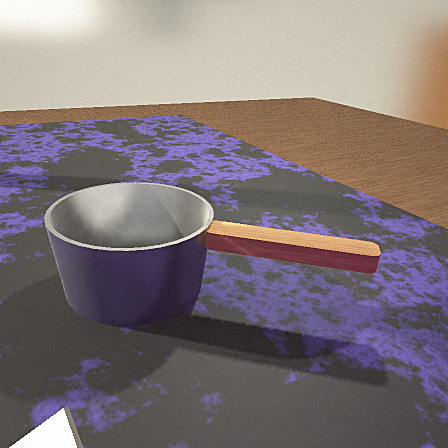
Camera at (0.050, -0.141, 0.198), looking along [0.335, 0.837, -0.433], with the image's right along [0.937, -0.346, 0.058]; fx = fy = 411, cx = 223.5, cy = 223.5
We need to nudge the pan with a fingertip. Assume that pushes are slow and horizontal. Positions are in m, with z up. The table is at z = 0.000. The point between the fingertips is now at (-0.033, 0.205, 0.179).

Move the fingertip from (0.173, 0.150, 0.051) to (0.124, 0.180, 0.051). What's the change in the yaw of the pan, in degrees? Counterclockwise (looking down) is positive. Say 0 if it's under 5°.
26

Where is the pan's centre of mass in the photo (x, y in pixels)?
(143, 256)
